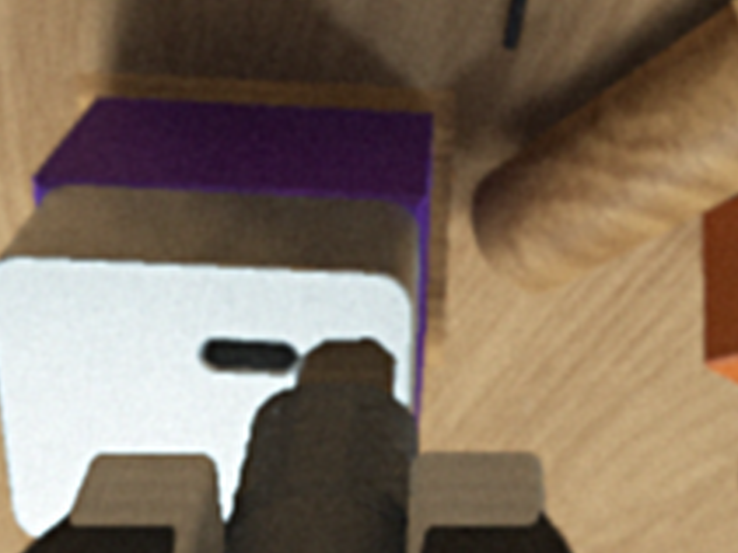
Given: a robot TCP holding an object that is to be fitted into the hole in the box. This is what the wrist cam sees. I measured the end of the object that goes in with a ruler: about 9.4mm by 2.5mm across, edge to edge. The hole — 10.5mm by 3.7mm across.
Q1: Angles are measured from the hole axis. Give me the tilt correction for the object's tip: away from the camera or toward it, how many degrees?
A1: Away from the camera, 1.9°
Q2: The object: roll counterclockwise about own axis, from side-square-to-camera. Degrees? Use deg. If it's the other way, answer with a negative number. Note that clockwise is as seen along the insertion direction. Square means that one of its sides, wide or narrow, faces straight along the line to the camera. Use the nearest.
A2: 10.9
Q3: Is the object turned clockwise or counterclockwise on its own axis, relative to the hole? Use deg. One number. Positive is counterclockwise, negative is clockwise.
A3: 3.6
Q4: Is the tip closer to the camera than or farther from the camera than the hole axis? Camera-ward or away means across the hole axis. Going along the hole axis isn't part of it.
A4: closer
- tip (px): [350, 344]
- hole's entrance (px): [248, 356]
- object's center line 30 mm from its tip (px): [324, 518]
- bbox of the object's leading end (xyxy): [321, 336, 379, 351]
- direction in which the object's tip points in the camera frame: [0.00, -0.55, 0.83]
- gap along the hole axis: 17.8 mm
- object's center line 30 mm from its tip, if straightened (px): [321, 507]
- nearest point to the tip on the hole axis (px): [224, 434]
